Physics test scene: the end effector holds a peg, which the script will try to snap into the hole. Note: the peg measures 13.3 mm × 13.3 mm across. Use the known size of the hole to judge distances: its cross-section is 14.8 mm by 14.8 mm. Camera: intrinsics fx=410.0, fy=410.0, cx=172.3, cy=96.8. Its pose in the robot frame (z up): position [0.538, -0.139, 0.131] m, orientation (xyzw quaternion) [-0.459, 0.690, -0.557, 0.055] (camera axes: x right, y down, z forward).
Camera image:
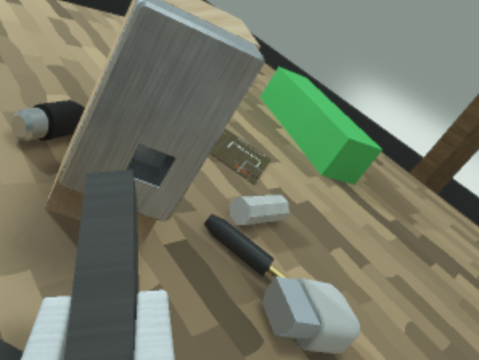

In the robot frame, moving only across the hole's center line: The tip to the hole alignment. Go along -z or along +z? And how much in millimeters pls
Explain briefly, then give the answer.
Move right ≈ 11.6 mm, along [-0.58, -0.75, 0.33]
Move to the far side ≈ 12.3 mm, along [-0.20, -0.26, -0.95]
z: 11.6 × 0.33 + 12.3 × -0.95 = -7.9 mm
Final answer: -z, 7.9 mm
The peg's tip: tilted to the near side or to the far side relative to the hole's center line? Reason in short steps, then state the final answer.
If it were straight, the peg would be seen about 38° from end-on
It's seen about 47° from end-on
Its rear end leans 47 - 38 = 9° to the far side, so its tip points to the near side
Final answer: near side
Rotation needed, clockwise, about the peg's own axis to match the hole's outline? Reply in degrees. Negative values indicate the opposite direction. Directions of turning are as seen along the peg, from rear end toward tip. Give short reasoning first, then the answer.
Across its tip, its midline runs from (91, 188) to (133, 184)
Matched to the hole, that would run from (93, 180) to (131, 191)
So it's rolled about 29° counterclockwise
Final answer: +29
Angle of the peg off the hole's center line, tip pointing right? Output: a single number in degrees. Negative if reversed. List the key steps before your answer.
Tip at (112, 186)
30 mm back along its center line: (108, 280)
If it were straight, that would be at (99, 267)
The difference has a component of 9.5 px right
At about 4.29 px/mm, that's 9.5 / 4.29 = 2.2 mm
Its rear end leans asin(2.2 / 30) = 4° that way, so its tip points left
Final answer: -4
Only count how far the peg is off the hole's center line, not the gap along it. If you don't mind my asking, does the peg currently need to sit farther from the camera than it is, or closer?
farther
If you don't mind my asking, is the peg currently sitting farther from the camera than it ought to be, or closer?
closer
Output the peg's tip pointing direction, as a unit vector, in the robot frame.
[0.85, -0.50, 0.12]
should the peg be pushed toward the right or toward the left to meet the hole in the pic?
toward the right
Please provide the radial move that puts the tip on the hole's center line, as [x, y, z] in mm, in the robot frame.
[-9.1, -11.9, -7.8]
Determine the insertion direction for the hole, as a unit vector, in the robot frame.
[0.79, -0.61, 0.00]
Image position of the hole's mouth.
(149, 166)
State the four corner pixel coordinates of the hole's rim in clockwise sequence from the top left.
(139, 144), (176, 158), (159, 187), (123, 174)
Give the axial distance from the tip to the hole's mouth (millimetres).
29.2 mm
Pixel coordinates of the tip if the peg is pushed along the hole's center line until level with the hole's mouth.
(120, 135)
